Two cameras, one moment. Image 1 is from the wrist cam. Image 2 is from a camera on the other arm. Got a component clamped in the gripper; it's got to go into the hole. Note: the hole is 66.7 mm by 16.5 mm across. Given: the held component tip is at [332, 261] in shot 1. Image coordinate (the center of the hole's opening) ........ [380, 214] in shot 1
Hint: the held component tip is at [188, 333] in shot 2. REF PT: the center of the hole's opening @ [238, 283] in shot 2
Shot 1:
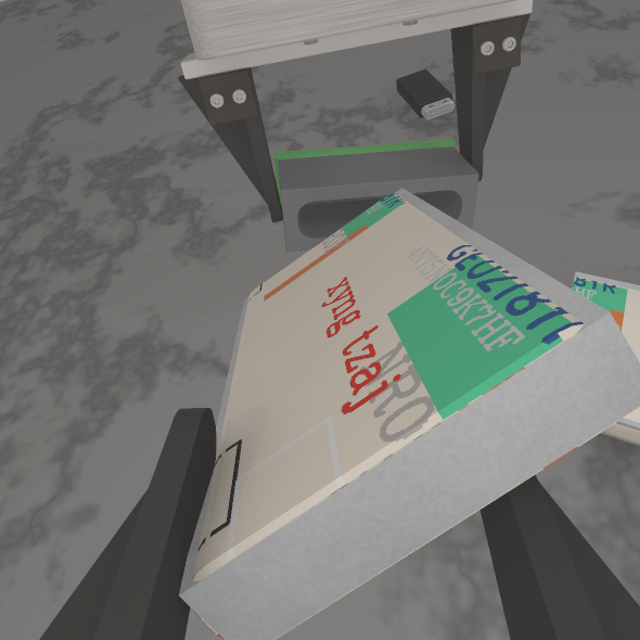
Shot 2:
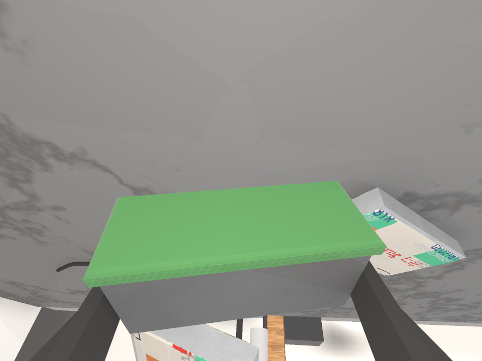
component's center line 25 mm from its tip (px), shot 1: [340, 284]
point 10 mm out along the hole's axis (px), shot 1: [386, 226]
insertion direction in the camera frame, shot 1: [-0.12, -0.52, 0.85]
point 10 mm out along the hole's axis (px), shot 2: [237, 295]
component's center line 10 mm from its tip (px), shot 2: [190, 348]
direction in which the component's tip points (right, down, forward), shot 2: [-0.01, -0.94, -0.33]
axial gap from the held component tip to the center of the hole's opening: 34.4 mm
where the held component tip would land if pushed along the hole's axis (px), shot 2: [177, 296]
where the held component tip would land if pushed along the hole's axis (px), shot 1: [321, 214]
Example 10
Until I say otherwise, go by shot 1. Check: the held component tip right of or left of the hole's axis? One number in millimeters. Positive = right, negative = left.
-22.2
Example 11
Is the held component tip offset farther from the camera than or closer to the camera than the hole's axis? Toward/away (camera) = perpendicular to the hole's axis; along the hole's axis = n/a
closer
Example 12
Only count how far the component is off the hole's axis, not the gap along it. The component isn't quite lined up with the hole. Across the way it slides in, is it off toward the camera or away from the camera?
toward
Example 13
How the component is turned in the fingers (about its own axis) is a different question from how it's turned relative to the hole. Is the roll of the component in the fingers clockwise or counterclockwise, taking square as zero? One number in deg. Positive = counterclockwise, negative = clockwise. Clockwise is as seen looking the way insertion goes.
33
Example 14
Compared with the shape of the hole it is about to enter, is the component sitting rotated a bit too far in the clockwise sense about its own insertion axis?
No
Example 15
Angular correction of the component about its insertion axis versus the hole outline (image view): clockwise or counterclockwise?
clockwise
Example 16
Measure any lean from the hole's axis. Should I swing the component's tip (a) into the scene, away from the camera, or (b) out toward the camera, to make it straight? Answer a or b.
b
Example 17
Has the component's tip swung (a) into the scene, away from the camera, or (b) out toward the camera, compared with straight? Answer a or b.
a
